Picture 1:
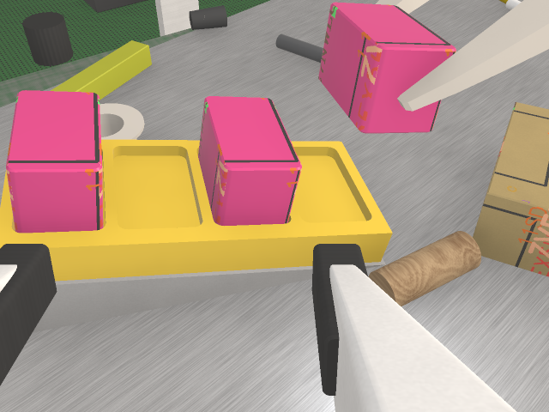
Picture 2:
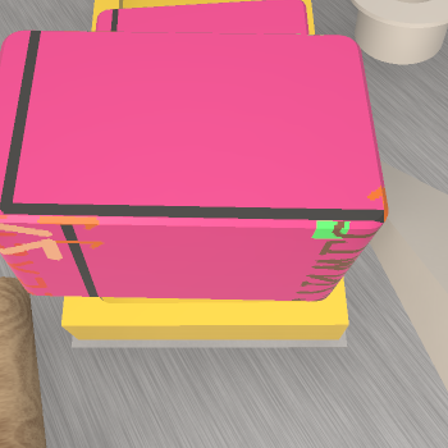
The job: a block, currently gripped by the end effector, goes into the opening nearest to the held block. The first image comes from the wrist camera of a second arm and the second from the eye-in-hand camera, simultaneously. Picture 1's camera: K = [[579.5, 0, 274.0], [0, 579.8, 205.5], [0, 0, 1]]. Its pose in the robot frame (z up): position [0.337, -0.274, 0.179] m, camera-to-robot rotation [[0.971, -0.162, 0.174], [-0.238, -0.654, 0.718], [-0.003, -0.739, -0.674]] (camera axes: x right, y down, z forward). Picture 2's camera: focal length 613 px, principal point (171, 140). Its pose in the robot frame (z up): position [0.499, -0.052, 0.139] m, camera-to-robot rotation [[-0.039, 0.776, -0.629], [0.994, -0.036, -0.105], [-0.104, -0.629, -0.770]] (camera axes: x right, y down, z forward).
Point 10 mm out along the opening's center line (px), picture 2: (205, 224)
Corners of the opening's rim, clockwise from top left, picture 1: (272, 146), (334, 146), (374, 220), (303, 223)
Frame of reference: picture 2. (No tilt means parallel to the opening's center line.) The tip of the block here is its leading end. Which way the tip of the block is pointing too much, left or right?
It points too much to the left.
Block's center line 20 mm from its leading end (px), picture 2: (178, 168)
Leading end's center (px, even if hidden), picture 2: (177, 215)
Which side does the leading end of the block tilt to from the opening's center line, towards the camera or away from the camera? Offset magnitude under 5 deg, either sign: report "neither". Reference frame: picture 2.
neither
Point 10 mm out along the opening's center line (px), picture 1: (324, 165)
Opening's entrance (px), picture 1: (320, 181)
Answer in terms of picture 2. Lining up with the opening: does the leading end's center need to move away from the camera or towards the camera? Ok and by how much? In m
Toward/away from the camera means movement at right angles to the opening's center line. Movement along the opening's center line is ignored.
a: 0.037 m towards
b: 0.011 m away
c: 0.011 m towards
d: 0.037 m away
b
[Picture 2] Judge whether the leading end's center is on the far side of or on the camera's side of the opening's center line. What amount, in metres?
0.011 m to the camera's side
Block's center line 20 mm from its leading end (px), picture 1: (381, 61)
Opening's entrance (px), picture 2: (207, 237)
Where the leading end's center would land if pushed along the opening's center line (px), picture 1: (345, 185)
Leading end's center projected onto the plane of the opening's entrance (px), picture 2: (195, 281)
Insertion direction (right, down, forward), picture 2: [0.11, 0.48, 0.87]
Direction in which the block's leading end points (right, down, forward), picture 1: [-0.12, 0.82, 0.56]
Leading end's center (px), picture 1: (371, 103)
